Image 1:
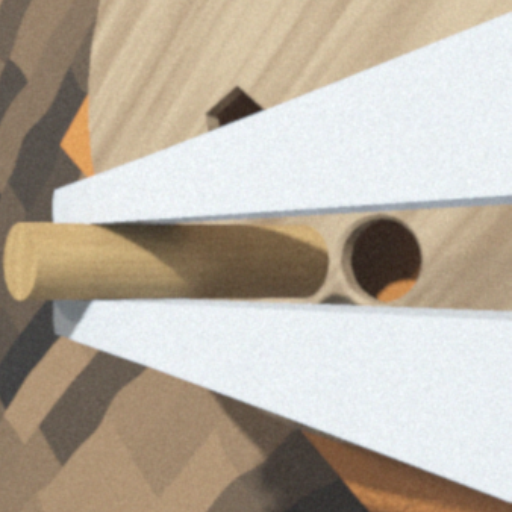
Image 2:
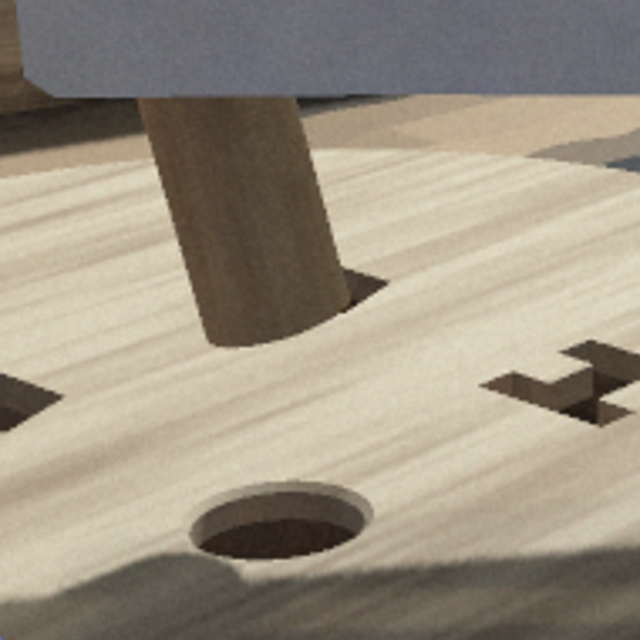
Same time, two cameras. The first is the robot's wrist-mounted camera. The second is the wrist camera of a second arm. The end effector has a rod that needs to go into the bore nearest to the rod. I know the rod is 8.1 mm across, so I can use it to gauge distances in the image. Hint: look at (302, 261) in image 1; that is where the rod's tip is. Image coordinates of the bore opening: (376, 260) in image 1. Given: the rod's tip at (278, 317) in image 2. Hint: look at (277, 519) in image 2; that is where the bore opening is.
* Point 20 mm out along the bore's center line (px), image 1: (254, 262)
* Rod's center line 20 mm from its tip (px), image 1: (136, 261)
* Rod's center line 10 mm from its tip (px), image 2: (233, 156)
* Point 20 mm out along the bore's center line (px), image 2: (276, 195)
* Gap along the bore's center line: 1.3 cm
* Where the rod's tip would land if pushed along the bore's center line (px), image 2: (279, 519)
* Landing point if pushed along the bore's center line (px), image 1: (377, 260)
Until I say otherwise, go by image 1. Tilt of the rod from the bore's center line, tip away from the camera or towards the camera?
Towards
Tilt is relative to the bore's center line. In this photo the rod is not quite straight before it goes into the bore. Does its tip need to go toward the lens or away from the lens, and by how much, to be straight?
Away from the lens, 14°
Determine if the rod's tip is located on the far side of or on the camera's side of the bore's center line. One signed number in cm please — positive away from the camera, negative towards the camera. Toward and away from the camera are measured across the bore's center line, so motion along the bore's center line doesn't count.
0.0
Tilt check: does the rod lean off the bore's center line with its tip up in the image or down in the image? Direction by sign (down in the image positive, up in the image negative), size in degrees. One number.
1
